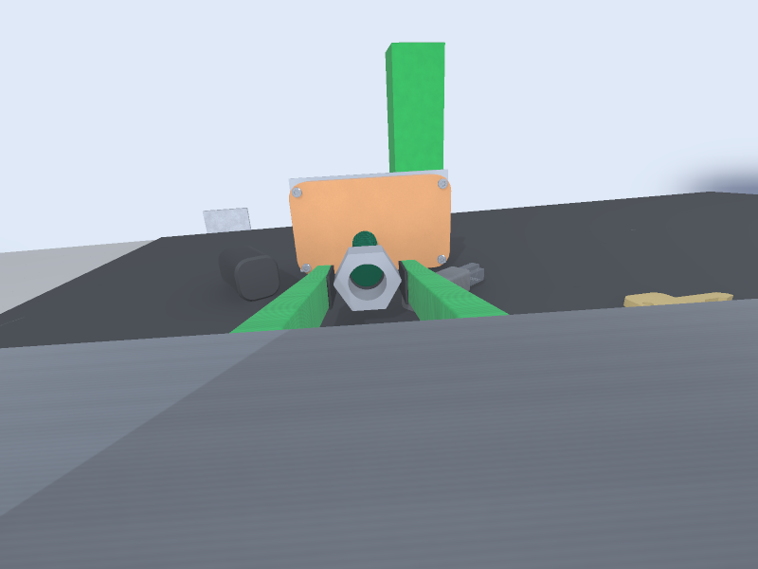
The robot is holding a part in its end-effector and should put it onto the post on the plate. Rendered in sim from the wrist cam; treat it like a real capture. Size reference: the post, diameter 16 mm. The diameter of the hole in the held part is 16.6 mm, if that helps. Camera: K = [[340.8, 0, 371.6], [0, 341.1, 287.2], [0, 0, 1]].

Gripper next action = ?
It's lined up and straight, so slide it straight on.
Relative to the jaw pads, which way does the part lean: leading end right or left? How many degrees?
0 deg
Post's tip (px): (366, 271)
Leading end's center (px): (366, 272)
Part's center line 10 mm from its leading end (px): (367, 279)
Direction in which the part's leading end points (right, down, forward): [-0.04, -0.34, 0.94]
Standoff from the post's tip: 1.9 mm
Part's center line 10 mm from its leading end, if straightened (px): (367, 279)
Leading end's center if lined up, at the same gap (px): (366, 272)
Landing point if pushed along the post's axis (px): (366, 271)
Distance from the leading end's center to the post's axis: 0.1 mm
